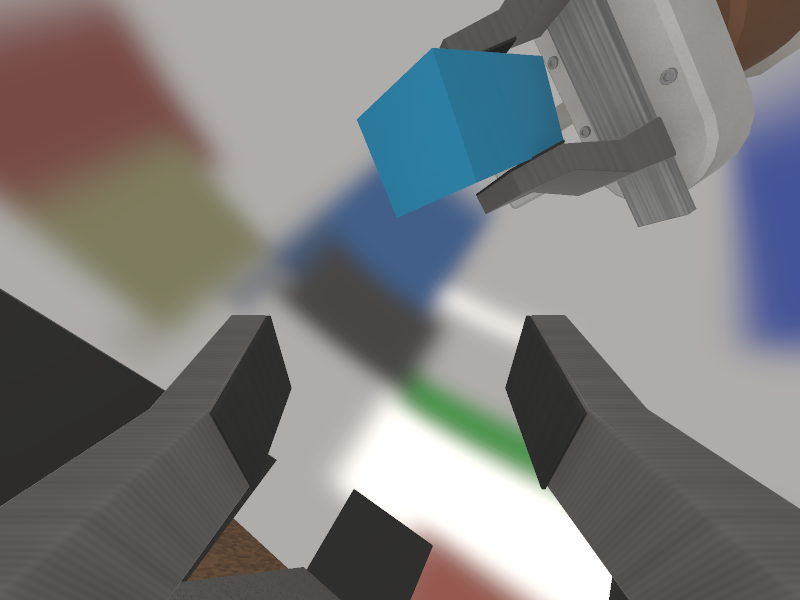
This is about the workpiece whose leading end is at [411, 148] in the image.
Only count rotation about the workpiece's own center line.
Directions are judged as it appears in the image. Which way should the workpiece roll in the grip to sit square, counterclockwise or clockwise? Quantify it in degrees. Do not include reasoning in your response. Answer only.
10° counterclockwise
